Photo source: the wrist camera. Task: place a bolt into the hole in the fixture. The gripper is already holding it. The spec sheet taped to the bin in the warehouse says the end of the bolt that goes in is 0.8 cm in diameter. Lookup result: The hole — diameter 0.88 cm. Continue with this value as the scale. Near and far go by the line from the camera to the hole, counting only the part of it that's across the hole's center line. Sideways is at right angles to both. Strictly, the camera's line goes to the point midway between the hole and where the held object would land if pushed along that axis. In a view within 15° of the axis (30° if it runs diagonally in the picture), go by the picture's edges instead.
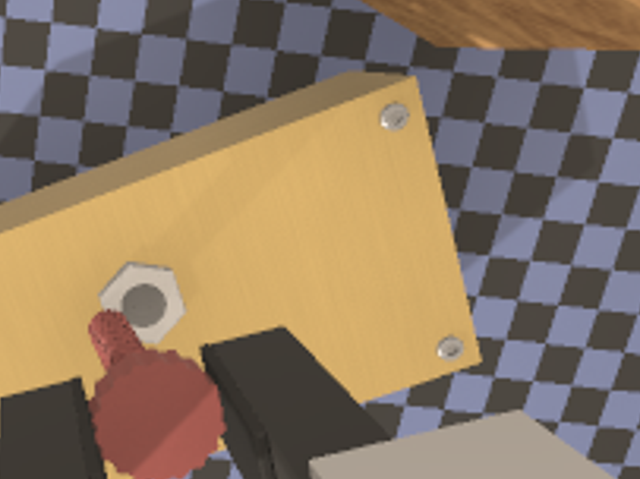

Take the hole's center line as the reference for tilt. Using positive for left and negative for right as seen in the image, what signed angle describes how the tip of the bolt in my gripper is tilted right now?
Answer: 3.5°
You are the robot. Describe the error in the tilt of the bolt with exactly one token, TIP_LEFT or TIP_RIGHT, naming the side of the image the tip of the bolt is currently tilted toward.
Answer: TIP_LEFT
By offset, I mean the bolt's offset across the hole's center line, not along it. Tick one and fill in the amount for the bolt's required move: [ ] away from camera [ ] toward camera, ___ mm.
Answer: Toward camera, 1 mm
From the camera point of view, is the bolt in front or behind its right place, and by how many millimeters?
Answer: Behind, 1 mm
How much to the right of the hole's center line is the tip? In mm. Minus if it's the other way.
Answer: -8
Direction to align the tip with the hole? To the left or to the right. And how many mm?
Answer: Right, 8 mm
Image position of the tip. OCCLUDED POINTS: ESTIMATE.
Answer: (108,328)
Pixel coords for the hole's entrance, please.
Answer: (143,305)
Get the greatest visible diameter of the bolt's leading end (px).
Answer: 40 px
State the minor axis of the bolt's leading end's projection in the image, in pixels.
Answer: 37 px
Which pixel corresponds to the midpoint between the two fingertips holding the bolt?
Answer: (149,403)
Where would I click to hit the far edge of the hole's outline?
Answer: (151,325)
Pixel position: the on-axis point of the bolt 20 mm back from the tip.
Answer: (127,364)
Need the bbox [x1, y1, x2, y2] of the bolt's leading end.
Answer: [88, 309, 127, 347]
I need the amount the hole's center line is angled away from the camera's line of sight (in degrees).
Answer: 19.4°
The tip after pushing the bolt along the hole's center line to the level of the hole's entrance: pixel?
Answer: (107,327)
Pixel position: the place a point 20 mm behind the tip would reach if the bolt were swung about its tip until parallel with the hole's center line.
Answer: (120,366)
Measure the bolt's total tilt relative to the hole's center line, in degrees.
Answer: 3.5°
